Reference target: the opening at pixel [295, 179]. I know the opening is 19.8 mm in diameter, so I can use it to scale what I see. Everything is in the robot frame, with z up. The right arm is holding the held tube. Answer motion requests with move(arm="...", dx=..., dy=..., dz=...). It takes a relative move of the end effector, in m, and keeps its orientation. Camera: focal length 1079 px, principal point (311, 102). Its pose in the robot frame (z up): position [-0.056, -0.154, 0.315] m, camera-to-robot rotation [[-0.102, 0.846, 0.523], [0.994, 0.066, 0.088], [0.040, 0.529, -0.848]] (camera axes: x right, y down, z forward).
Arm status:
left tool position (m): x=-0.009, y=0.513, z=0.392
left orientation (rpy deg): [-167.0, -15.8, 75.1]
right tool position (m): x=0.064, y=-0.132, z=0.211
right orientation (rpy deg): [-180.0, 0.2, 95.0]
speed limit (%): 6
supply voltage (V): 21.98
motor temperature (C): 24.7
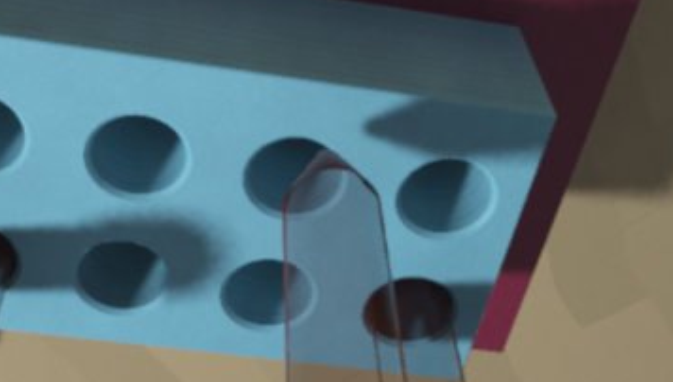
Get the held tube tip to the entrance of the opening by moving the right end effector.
move(arm="right", dx=0.013, dy=-0.005, dz=-0.010)
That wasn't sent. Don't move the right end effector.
move(arm="right", dx=0.000, dy=0.000, dz=0.000)
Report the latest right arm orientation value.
[-180.0, 0.2, 95.0]
